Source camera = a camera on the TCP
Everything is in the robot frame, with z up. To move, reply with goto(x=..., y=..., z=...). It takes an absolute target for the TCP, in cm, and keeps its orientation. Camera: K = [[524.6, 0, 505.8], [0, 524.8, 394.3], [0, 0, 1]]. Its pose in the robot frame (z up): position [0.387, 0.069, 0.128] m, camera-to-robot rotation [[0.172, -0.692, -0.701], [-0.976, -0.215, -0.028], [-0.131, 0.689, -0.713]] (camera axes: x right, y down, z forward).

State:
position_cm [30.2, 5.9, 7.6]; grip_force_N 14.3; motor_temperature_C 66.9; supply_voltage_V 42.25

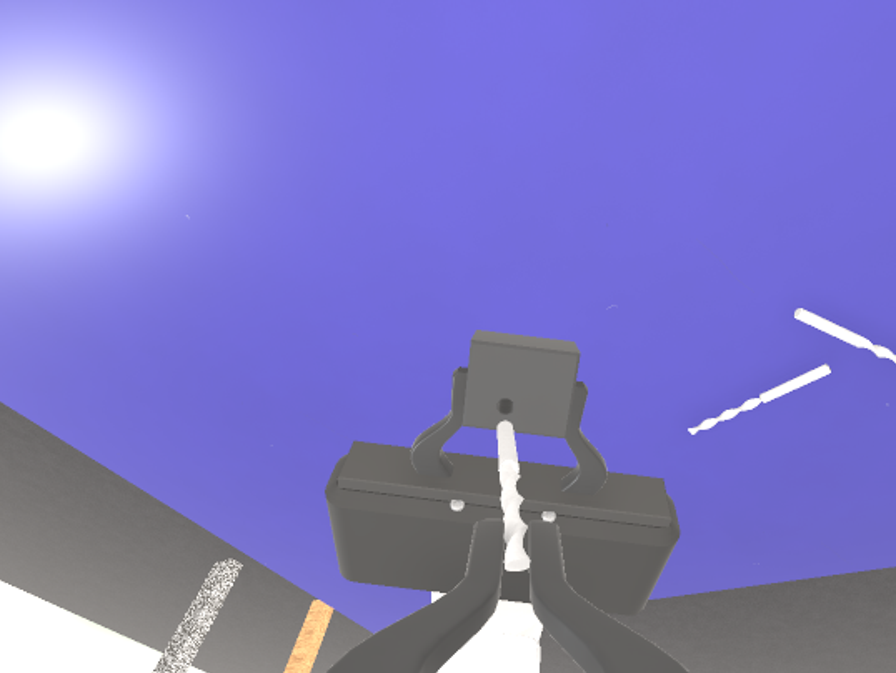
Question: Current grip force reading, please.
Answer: 14.3 N
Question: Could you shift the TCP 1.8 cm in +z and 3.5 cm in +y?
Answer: goto(x=30.2, y=9.4, z=9.4)
